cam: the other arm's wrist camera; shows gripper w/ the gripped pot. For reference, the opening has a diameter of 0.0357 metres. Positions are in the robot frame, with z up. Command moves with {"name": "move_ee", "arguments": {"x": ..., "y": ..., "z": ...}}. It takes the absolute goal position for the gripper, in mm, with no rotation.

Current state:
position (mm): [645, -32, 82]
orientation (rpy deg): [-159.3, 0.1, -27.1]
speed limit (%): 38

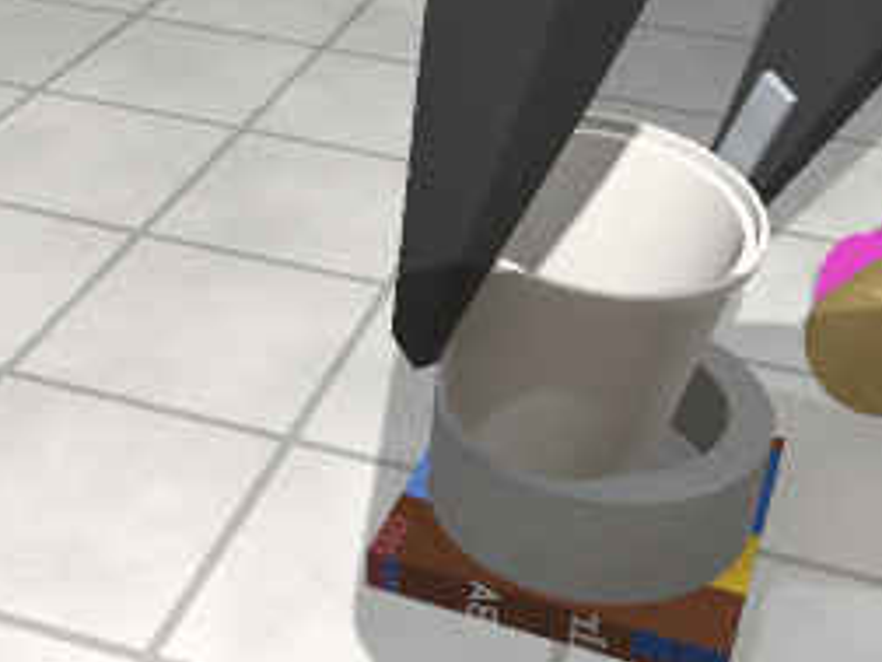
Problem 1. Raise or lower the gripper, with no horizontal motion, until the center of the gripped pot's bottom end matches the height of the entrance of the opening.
{"name": "move_ee", "arguments": {"x": 645, "y": -32, "z": 80}}
